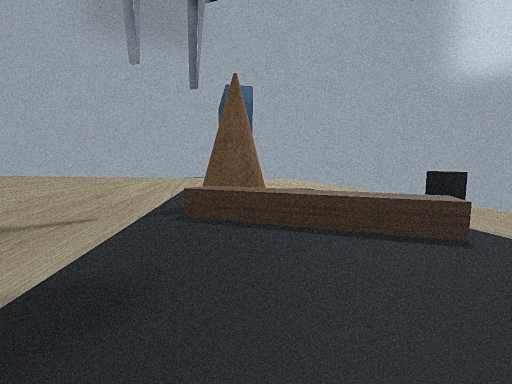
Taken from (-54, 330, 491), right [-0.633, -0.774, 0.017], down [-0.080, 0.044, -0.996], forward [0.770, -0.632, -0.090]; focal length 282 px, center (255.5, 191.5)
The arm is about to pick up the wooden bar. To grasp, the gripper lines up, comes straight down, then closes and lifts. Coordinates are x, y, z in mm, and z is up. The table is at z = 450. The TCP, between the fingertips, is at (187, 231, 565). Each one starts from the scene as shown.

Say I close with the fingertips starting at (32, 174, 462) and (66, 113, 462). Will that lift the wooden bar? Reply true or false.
true

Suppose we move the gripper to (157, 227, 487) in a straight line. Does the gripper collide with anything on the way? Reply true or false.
false

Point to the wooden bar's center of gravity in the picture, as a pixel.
(308, 206)

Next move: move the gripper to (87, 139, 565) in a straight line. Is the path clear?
Yes

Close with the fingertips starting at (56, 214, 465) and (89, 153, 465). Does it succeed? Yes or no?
No

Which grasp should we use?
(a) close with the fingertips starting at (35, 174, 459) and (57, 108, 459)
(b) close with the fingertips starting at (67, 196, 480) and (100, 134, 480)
(a)

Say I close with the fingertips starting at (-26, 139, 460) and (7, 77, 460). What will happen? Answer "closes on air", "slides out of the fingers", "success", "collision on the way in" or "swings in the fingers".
closes on air

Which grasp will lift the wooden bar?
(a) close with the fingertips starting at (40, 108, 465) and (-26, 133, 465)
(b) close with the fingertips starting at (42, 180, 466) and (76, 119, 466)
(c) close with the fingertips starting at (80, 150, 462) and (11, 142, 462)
(b)

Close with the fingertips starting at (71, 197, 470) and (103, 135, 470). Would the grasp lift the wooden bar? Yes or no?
Yes

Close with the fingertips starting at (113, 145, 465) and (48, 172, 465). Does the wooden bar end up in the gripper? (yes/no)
no

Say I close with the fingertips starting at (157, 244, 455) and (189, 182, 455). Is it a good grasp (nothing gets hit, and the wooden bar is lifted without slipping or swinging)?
No

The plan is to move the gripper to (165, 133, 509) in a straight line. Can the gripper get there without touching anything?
No
